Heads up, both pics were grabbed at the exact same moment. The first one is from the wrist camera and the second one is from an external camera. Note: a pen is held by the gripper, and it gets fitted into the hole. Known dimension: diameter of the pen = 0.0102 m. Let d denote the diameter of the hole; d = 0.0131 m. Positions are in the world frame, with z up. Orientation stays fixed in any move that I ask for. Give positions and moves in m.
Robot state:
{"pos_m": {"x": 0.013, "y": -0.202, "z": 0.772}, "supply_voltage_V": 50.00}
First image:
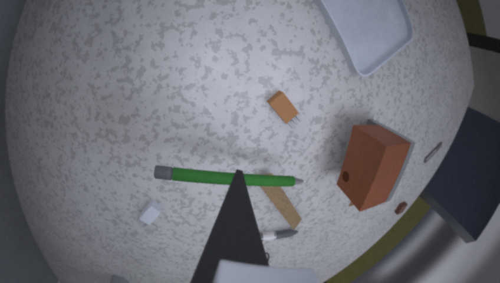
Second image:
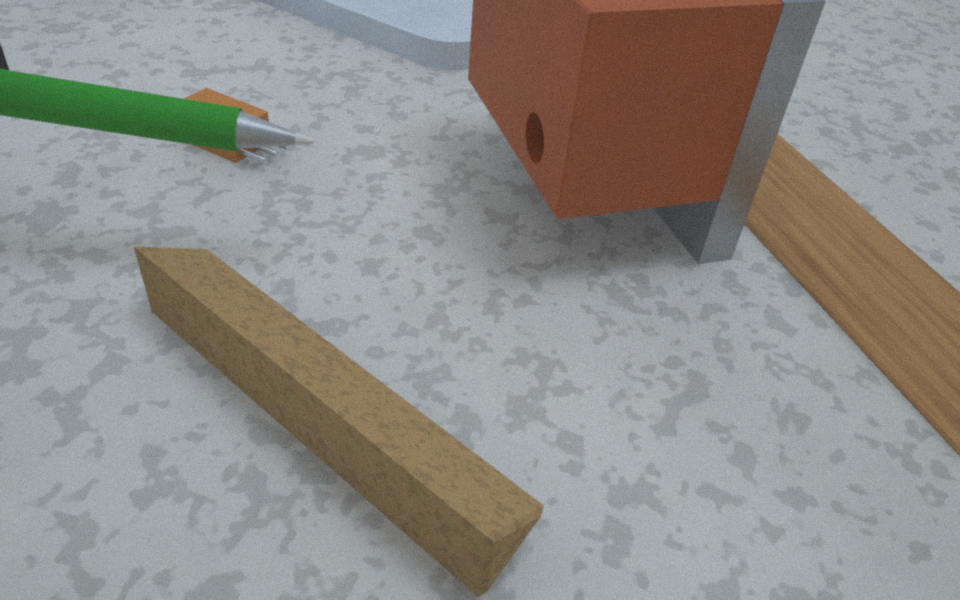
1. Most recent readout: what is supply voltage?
50.00 V
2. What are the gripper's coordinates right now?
{"x": 0.013, "y": -0.202, "z": 0.772}
